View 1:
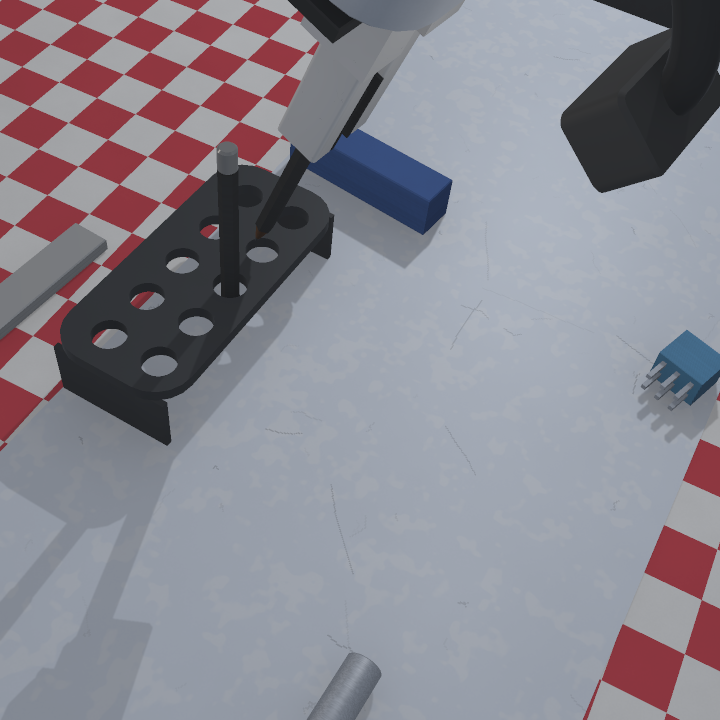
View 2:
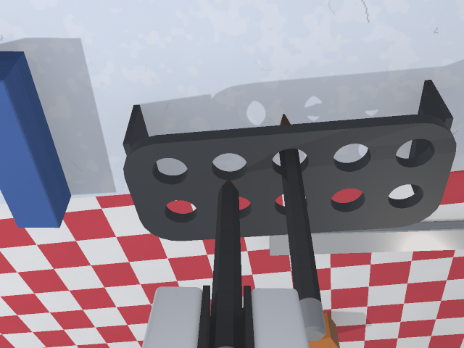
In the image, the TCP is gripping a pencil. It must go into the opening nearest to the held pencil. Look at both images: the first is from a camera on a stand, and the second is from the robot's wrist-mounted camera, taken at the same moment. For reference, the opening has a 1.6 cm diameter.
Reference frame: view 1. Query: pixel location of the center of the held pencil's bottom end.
(255, 240)

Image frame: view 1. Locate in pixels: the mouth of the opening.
(262, 250)

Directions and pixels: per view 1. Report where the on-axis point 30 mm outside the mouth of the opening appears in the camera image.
(263, 202)

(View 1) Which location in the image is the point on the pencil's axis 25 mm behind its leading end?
(271, 212)

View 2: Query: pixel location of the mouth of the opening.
(229, 167)

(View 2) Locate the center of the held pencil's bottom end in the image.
(228, 179)

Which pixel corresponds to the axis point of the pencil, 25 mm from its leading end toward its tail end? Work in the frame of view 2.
(228, 205)

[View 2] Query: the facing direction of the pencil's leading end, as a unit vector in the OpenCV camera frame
[0.00, -0.38, 0.92]

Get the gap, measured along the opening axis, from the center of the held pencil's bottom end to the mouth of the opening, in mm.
3.5 mm

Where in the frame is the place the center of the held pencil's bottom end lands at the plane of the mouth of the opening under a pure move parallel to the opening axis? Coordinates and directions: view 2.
(228, 174)

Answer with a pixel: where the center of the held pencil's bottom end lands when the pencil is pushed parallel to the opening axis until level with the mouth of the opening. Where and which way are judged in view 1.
(255, 245)

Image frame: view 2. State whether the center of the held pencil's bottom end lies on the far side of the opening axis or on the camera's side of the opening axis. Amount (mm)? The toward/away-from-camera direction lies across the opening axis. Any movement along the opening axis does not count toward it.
far side, 4.2 mm

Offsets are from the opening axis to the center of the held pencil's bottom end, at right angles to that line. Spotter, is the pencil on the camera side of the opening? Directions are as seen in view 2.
No

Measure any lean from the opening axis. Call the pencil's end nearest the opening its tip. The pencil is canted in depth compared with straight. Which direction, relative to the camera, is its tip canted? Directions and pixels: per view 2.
Away from the camera

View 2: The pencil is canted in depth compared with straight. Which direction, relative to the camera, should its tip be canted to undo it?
Toward the camera

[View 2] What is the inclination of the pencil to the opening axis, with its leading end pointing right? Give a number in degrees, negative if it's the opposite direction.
0

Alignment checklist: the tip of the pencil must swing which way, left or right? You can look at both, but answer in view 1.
right

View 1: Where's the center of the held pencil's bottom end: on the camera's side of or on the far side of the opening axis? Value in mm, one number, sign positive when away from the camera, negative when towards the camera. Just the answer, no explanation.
2.8
